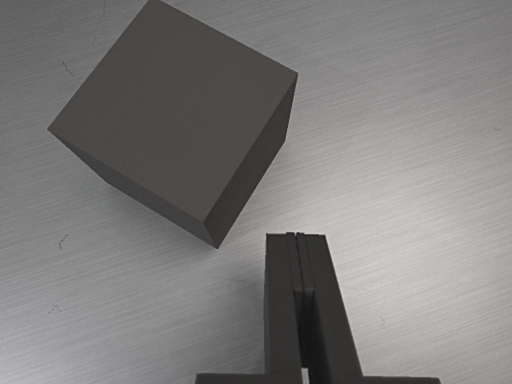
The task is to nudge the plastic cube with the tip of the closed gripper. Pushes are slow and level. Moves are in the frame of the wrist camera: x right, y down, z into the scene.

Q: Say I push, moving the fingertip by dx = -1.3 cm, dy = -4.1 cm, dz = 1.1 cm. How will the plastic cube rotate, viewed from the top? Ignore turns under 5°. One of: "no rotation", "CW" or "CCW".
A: CCW

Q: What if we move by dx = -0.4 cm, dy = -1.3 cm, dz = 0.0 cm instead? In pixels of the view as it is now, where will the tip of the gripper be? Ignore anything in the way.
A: (278, 216)

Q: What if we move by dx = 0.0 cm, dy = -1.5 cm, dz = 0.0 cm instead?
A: (292, 206)
